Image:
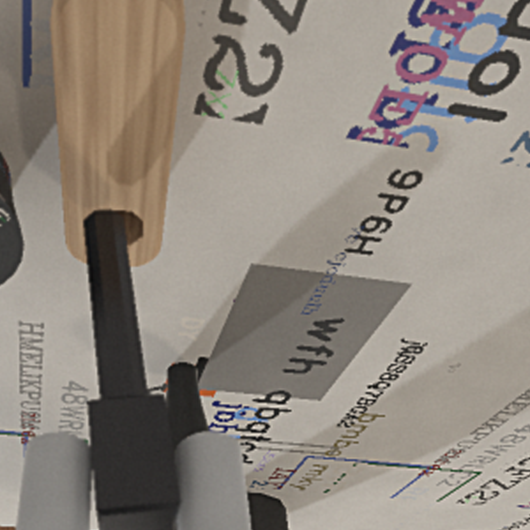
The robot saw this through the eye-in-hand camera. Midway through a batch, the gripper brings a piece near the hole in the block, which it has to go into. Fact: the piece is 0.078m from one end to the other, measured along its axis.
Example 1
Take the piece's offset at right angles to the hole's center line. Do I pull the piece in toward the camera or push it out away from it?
Push it out away from the camera, 7.7 mm.

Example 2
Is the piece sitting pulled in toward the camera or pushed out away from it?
Pulled in toward the camera, 7.7 mm.

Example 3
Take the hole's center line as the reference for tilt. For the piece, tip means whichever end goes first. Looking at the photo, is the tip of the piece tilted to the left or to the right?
To the left.

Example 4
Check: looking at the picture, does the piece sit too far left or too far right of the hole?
Too far left

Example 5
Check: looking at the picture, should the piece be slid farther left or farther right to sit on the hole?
Farther right
